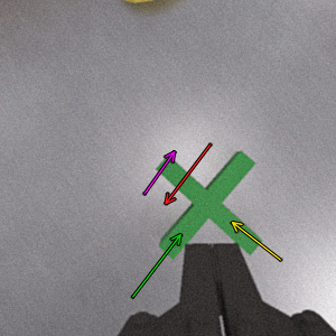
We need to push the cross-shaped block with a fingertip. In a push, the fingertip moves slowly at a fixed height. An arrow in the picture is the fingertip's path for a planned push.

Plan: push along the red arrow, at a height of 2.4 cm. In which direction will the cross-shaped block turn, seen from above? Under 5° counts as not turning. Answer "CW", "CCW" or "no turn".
CCW
